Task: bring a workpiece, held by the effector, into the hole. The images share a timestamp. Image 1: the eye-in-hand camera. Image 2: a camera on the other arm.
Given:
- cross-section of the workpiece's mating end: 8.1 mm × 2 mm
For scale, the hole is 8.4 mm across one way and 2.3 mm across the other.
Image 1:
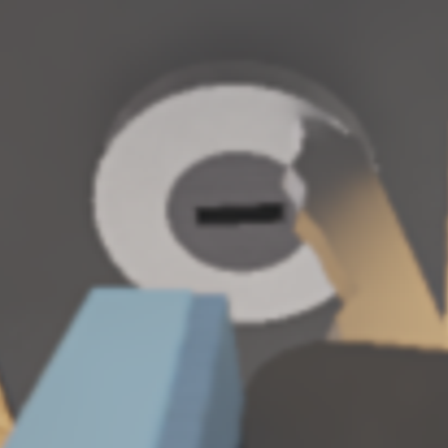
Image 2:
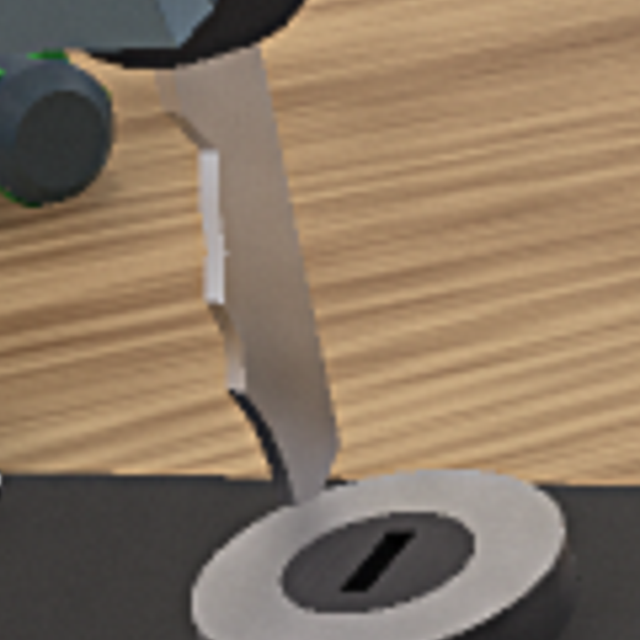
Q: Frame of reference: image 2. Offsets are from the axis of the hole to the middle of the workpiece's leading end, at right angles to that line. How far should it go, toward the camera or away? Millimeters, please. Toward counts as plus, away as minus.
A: +11.1 mm
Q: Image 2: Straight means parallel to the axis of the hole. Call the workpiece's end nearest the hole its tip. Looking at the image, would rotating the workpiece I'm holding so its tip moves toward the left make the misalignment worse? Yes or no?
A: Yes
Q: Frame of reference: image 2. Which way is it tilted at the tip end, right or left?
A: left
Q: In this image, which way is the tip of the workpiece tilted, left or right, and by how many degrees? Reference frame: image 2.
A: Left, 4 degrees
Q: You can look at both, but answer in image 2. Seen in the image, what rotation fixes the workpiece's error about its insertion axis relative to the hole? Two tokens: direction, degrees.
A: anticlockwise 18
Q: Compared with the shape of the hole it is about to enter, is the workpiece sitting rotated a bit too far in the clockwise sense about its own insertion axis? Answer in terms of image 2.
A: Yes
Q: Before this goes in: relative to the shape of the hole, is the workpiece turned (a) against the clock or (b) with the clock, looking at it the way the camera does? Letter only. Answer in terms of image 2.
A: b
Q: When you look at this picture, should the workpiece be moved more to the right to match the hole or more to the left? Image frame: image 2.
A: right
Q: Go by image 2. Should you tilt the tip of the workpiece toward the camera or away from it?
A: away
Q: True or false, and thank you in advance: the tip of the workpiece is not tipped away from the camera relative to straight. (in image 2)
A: True
